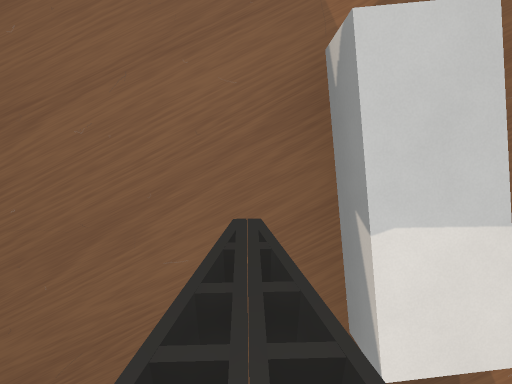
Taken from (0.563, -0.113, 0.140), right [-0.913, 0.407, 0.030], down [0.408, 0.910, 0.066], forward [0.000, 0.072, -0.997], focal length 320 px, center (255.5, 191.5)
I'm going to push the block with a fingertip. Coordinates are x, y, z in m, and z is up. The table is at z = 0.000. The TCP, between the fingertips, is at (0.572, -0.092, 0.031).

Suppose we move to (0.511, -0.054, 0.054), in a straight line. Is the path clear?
Yes.
